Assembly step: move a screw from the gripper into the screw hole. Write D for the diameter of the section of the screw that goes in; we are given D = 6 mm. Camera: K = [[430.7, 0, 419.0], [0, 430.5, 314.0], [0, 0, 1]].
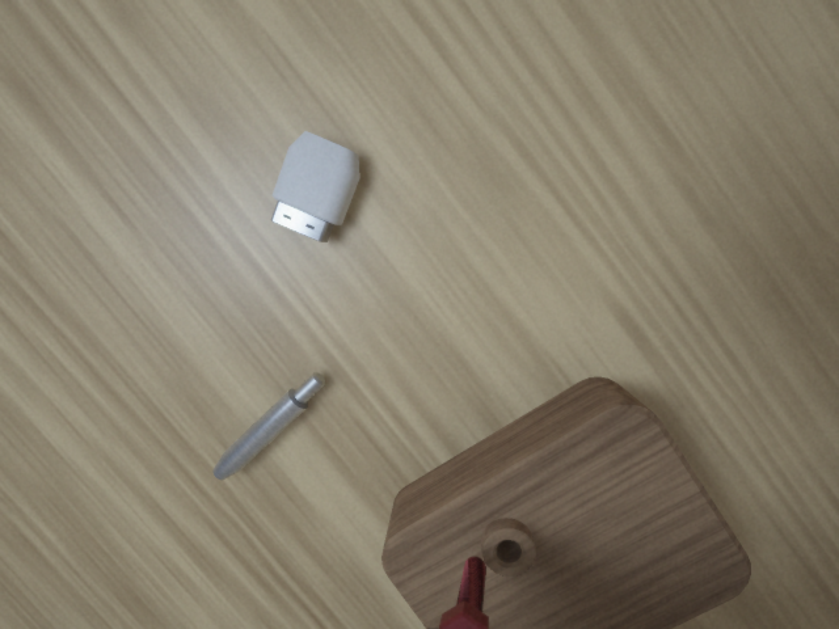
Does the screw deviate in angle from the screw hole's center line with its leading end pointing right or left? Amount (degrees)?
Right, 4°
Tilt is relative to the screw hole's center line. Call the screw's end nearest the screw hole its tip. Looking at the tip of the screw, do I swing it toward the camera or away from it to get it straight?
Toward
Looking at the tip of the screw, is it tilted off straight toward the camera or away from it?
Away
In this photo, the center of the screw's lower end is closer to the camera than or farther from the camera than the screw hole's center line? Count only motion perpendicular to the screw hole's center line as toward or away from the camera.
Farther
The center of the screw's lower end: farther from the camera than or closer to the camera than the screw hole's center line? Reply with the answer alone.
Farther
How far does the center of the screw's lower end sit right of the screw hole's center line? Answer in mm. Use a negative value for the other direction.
-10
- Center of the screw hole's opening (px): (509, 553)
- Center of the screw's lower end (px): (475, 567)
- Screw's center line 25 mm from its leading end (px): (468, 616)
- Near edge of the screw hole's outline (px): (507, 542)
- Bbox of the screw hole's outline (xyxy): [496, 542, 522, 565]
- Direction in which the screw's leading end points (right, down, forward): [0.19, 0.16, 0.97]
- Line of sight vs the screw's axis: 22°
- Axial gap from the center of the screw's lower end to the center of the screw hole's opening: 3 mm
